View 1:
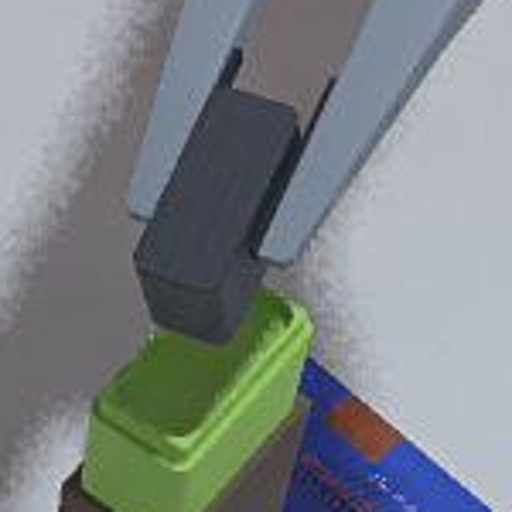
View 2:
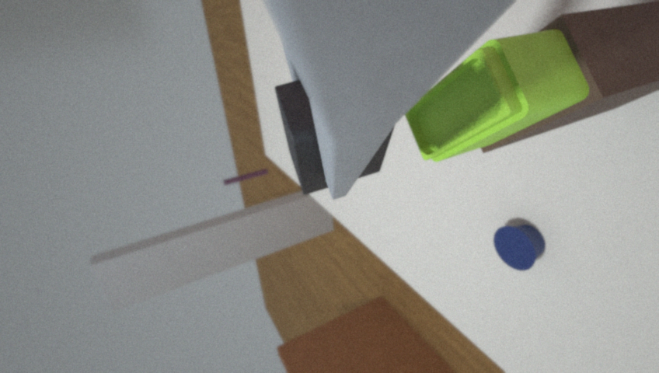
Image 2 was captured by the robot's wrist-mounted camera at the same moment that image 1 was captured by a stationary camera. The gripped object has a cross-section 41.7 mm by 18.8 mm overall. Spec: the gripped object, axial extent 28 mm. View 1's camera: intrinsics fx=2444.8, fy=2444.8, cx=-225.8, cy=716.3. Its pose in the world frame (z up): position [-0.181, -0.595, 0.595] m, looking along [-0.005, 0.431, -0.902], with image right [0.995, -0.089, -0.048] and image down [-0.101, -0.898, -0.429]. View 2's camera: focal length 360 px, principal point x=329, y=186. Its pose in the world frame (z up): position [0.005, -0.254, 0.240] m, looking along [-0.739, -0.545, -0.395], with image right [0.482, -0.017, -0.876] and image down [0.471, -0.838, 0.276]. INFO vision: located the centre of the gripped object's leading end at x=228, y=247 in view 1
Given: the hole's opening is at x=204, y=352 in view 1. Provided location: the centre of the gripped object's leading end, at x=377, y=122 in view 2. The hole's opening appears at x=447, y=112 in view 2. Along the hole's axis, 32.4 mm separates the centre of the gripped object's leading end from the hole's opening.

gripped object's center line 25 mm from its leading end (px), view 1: x=216, y=195
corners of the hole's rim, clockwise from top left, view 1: x=225, y=265, x=300, y=312, x=183, y=443, x=107, y=393
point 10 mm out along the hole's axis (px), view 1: x=210, y=326
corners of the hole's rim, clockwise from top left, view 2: x=405, y=113, x=478, y=53, x=505, y=111, x=424, y=157
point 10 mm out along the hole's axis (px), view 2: x=426, y=118
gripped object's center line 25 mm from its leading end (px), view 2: x=300, y=145
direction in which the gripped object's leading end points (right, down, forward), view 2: [0.95, -0.30, 0.11]
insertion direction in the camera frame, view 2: [0.88, -0.28, 0.40]
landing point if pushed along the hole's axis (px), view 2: x=453, y=103
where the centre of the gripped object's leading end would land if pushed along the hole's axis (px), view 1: x=210, y=337
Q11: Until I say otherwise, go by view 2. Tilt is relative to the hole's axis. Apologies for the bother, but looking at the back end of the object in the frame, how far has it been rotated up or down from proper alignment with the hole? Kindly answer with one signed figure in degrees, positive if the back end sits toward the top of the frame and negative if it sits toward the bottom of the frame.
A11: -2.1°
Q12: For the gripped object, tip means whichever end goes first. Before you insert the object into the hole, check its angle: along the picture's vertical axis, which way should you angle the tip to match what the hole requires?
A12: Down
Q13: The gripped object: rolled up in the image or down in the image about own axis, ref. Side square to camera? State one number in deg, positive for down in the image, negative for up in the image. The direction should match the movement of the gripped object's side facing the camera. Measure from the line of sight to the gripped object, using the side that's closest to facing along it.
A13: -27.5
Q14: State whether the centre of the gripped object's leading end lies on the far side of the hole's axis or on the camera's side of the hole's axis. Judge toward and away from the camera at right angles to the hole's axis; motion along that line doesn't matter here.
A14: camera's side
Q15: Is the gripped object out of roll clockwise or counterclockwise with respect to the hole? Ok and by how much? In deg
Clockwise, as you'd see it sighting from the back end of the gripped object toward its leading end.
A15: counterclockwise, 11.9°
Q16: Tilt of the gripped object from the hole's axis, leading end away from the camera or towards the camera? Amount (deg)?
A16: towards, 16.7°
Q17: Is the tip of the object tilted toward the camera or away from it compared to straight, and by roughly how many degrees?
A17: Toward the camera, 16.7°
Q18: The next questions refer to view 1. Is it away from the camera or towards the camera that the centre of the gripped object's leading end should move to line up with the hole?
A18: towards
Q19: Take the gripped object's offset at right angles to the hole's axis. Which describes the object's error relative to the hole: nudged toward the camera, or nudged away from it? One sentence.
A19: It's nudged away from the camera.
